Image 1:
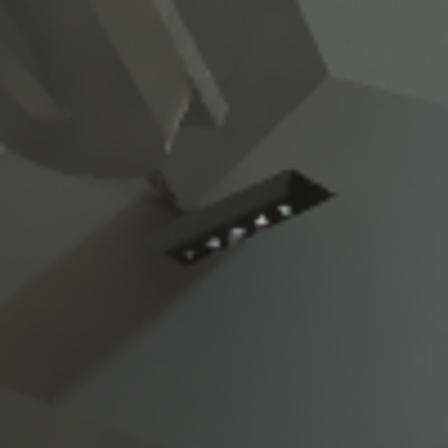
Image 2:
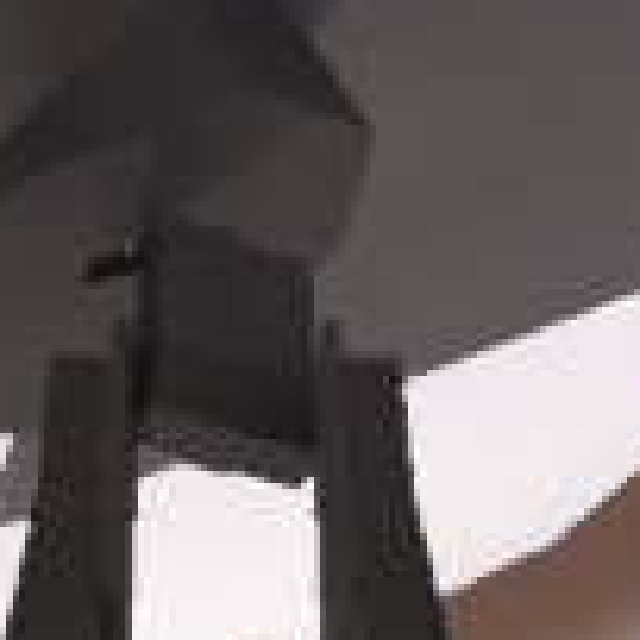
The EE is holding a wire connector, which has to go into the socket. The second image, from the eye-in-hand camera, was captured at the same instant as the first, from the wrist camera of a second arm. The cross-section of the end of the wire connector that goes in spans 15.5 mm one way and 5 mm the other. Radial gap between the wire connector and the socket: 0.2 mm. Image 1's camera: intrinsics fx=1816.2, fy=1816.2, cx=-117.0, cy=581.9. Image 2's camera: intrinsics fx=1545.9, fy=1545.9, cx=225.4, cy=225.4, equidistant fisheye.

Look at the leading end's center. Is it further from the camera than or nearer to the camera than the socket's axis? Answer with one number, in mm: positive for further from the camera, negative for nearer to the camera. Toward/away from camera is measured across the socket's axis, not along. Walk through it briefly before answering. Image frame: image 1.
Image 1: leading end at [238, 132], socket at [239, 216]
Image 2: leading end at [226, 252], socket at [156, 255]
Let g be the gap along the axis, d the offset away from image 1's camera, and s the offset to the right in image 1
s ≈ -0.7 mm
In image 1 it looks 6.6 mm out along the axis: 0.83 g + 0.55 d = 6.6
In image 2 it looks 5.7 mm across the axis (right is positive): 0.99 d + 0.11 s = 5.7
Solving: g = 4.1 mm, d = 5.8 mm
So: 5.8
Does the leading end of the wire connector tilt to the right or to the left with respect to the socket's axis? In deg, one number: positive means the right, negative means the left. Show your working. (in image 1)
Leading end at [238, 132]
10 mm back along its center line: [197, 55]
If it were straight, that would be at [249, 16]
The difference has a component of 47.4 px to the left
At about 13.33 px/mm, that's 47.4 / 13.33 = 3.6 mm
Its rear end leans asin(3.6 / 10) = 21° that way, so its leading end points to the right
So: 21
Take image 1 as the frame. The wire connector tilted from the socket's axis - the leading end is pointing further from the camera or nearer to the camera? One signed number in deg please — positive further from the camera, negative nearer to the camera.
23
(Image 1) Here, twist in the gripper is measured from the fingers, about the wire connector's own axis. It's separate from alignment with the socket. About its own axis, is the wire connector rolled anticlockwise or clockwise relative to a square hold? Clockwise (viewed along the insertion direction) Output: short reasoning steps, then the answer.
Across its leading end, its midline runs from [168, 200] to [309, 62]
Square in the fingers, that would run from [204, 214] to [272, 51]
So it's rolled about 28° clockwise
So: Clockwise
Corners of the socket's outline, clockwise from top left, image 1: [140, 236], [291, 167], [337, 195], [184, 267]
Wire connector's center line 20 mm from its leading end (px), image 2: [226, 427]
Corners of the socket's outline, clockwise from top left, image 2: [98, 249], [233, 227], [210, 260], [77, 284]
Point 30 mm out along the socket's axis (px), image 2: [310, 519]
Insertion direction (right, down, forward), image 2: [-0.47, -0.77, 0.44]
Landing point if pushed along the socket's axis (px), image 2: [206, 219]
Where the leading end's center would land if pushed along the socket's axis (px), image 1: [234, 175]
